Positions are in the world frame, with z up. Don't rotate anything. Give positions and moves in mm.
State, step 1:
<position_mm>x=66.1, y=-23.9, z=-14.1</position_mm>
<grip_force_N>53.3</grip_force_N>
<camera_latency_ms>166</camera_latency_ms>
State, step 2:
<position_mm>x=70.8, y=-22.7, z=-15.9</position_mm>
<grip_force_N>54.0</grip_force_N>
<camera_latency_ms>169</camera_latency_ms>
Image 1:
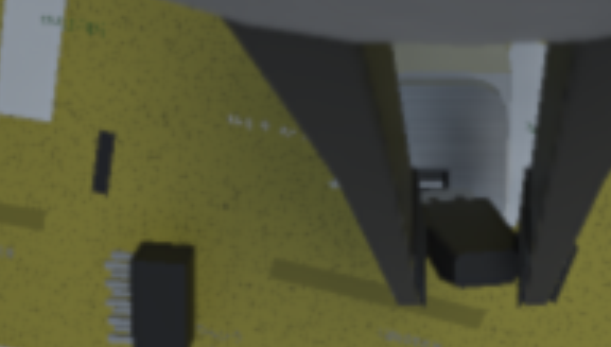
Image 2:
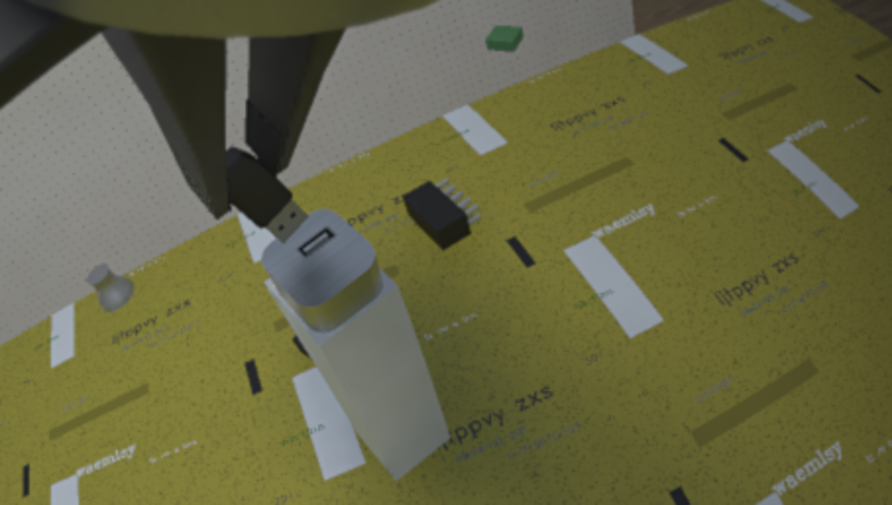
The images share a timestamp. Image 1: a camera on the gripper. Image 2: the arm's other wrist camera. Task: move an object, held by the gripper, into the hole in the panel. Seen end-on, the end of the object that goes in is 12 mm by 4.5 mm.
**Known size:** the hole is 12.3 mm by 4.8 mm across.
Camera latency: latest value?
169 ms
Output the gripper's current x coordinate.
70.8 mm
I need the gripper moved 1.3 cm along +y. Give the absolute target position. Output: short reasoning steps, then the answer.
Now at x=70.8, y=-22.7, z=-15.9
Move by x=0.0, y=13.0, z=0.0
x: 70.8 + 0.0 = 70.8
y: -22.7 + 13.0 = -9.7
z: -15.9 + 0.0 = -15.9
Answer: x=70.8, y=-9.7, z=-15.9
